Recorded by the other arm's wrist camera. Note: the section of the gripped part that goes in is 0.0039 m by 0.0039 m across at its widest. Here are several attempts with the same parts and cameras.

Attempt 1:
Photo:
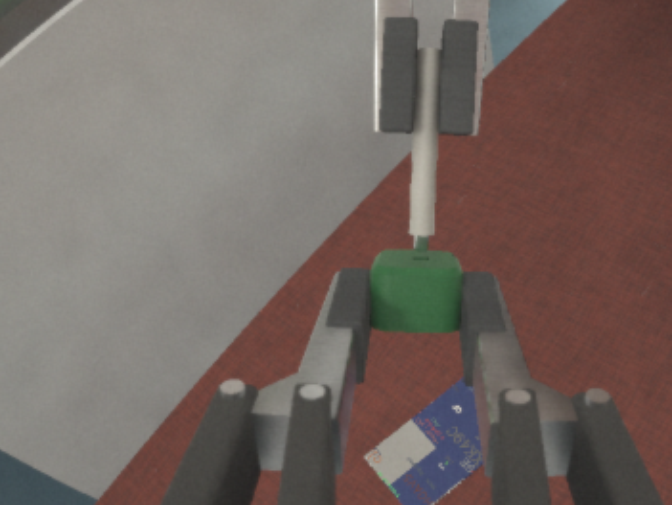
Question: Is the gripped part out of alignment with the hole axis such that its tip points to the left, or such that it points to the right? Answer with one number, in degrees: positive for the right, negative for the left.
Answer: 0
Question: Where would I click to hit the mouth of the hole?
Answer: [420, 258]
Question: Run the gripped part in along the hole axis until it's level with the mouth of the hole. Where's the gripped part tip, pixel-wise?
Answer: [420, 258]

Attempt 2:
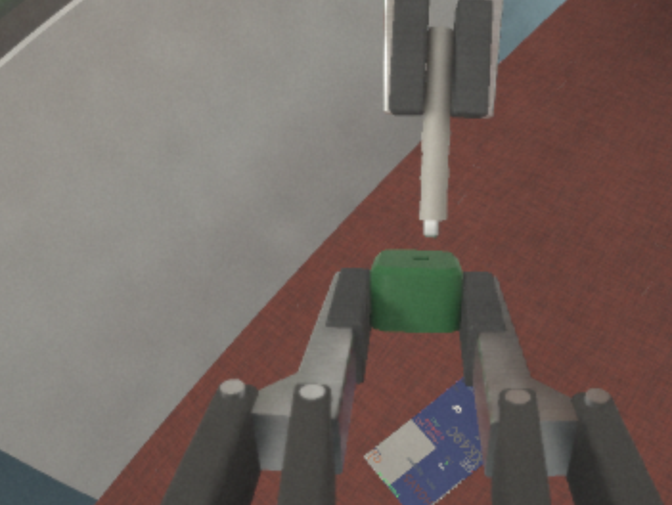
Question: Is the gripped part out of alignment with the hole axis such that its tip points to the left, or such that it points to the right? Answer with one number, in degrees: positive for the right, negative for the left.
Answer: 0
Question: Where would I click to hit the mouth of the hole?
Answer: [420, 258]
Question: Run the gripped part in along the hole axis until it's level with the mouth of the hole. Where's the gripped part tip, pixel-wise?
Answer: [431, 262]

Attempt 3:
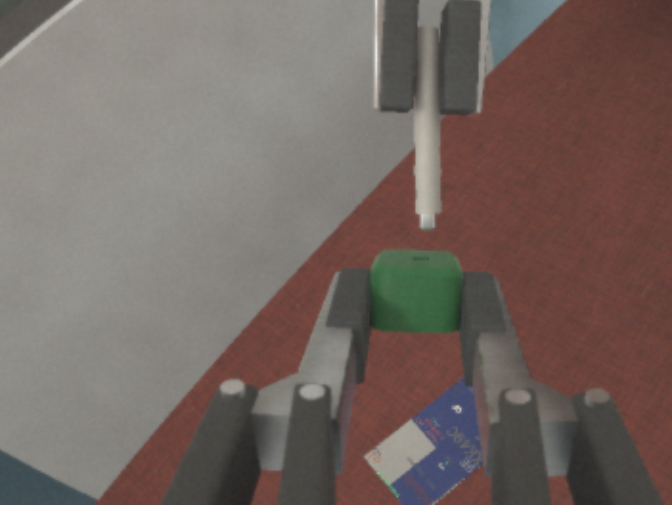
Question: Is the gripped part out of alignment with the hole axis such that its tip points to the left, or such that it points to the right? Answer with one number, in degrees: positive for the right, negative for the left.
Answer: 3
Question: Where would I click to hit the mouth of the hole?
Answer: [420, 258]
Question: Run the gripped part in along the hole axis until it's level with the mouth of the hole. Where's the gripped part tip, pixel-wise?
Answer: [427, 259]

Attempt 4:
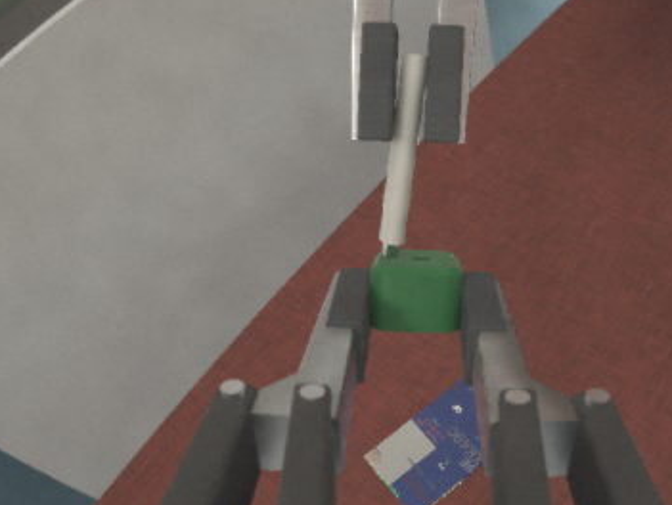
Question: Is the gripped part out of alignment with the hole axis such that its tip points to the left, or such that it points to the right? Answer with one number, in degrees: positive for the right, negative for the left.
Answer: -5
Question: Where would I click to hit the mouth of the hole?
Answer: [420, 258]
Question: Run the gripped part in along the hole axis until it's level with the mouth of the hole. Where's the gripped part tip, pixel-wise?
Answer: [389, 257]

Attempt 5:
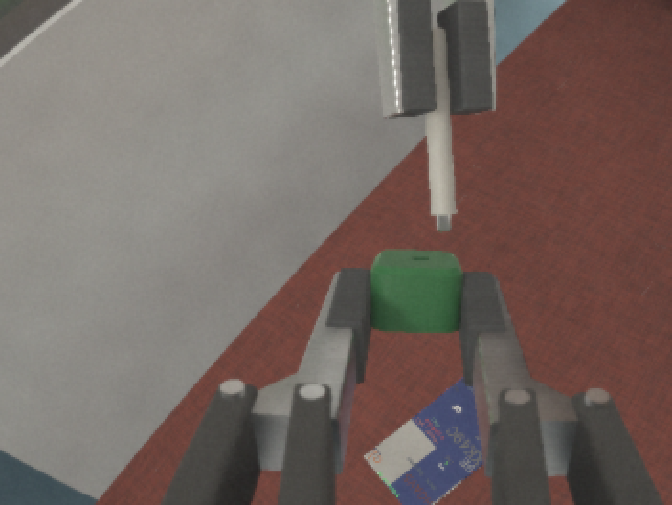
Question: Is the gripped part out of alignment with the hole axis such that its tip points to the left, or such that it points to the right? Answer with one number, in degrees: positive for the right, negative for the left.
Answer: 6
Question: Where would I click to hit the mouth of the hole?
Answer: [420, 258]
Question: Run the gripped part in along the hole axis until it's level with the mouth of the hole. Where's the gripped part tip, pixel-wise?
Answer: [443, 259]

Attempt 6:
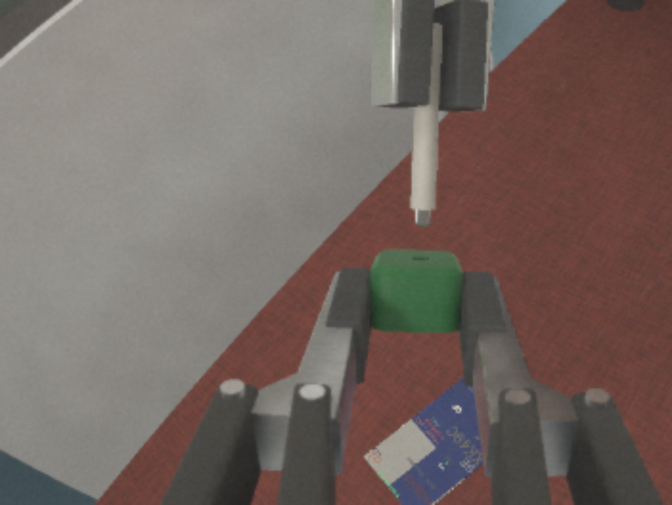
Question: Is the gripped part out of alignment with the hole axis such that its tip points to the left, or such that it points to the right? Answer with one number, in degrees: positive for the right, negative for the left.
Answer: 0
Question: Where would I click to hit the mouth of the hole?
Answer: [420, 258]
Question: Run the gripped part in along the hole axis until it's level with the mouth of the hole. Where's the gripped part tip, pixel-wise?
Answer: [421, 258]

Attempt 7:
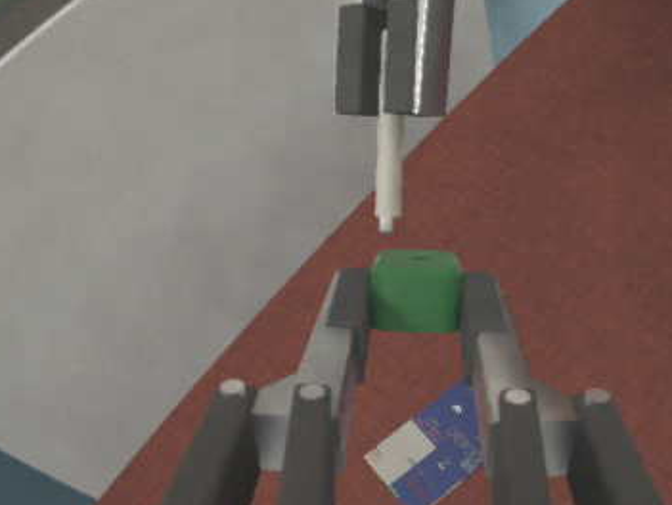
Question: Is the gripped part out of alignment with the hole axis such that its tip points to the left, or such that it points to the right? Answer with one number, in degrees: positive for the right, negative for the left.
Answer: 0
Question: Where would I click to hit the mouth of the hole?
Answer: [420, 258]
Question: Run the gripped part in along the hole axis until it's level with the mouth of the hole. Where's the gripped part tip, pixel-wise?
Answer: [387, 257]

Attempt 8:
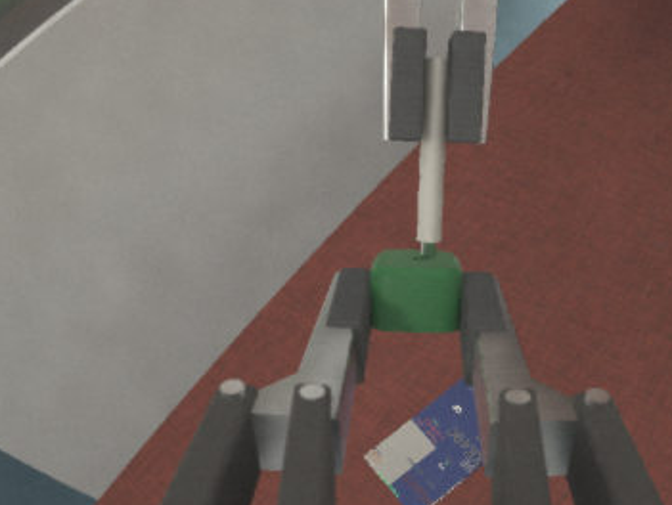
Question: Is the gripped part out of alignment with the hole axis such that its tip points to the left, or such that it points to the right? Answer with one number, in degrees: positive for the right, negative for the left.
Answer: 0
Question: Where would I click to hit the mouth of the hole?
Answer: [420, 258]
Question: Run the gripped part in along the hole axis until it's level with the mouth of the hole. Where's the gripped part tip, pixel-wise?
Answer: [428, 257]
